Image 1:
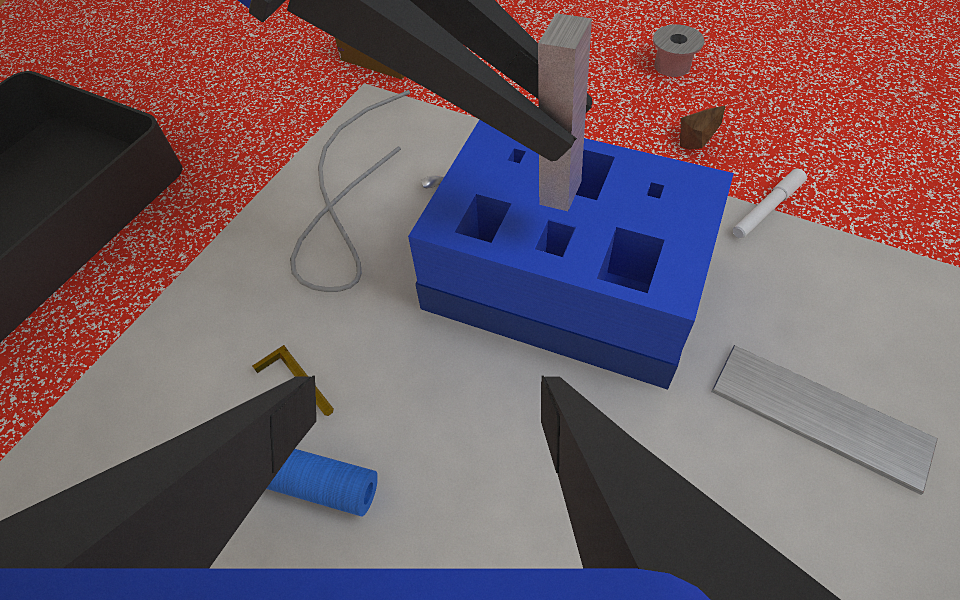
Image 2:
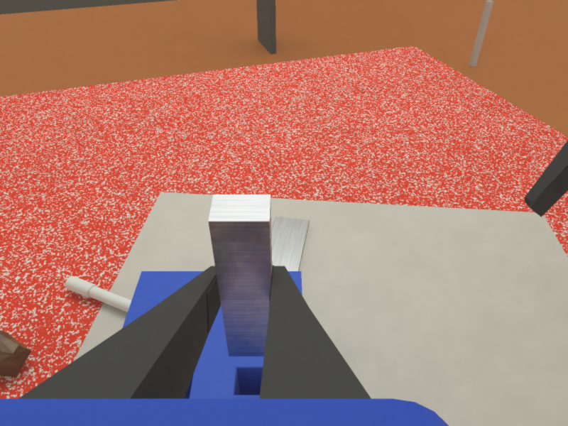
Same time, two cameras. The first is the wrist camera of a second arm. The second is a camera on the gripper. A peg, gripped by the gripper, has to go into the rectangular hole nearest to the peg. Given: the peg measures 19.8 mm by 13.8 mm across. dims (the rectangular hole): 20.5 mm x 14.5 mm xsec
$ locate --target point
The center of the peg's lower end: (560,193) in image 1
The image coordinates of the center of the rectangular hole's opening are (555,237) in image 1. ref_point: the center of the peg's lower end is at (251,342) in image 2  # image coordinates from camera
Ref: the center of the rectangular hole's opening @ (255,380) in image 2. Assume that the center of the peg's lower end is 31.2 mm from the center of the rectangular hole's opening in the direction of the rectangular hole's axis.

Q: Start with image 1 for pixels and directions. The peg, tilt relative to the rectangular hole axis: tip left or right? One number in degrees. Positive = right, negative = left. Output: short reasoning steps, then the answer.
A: Tip at (560,193)
50 mm back along its center line: (563,103)
If it were straight, that would be at (568,104)
The difference has a component of 5.1 px left
At about 2.51 px/mm, that's 5.1 / 2.51 = 2.0 mm
Its top leans asin(2.0 / 50) = 2° that way, so its tip points right
Final answer: 2
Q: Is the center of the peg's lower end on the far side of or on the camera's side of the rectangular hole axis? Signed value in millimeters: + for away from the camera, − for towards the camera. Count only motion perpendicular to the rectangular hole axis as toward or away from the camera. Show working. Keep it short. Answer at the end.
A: Image 1: tip at (560,193), rectangular hole at (555,237)
Image 2: tip at (251,342), rectangular hole at (255,380)
Let g be the gap along the axis, d the offset away from image 1's camera, and s the offset to the right in image 1
s ≈ 0.7 mm
In image 1 it looks 20.6 mm out along the axis: 0.65 g + 0.76 d = 20.6
In image 2 it looks -0.6 mm across the axis (right is positive): -0.99 d - 0.14 s = -0.6
Solving: g = 31.1 mm, d = 0.5 mm
Final answer: 0.5
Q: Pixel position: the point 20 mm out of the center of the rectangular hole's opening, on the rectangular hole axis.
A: (557,210)
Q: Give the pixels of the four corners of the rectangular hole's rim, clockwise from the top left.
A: (548,219), (575,226), (562,256), (534,248)
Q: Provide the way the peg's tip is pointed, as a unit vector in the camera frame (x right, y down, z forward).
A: [0.08, 0.58, 0.81]
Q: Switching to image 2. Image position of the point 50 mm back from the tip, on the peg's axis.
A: (245,270)
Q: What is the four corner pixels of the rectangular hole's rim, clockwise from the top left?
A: (236,367), (276,367), (276,394), (234,394)
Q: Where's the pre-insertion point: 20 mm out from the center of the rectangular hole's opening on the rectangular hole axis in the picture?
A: (254,357)
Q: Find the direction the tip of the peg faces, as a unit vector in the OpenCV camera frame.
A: [0.00, 0.75, 0.66]
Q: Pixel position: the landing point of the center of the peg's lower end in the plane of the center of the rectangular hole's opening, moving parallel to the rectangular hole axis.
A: (254,379)
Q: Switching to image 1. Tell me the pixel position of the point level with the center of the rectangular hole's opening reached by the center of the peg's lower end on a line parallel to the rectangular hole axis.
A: (556,237)
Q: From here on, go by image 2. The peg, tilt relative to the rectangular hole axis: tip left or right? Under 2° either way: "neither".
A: neither
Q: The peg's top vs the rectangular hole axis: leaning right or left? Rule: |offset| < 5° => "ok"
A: ok
